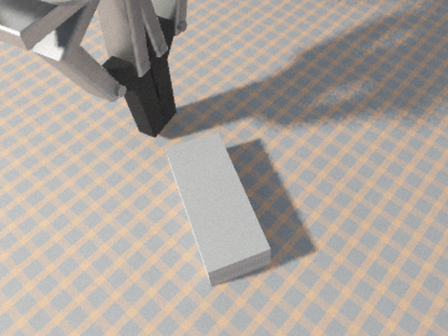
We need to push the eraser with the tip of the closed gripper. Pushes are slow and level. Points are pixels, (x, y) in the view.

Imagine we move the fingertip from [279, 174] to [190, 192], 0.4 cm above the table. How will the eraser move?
It slides, and turns counterclockwise by about 45° (seen from above).
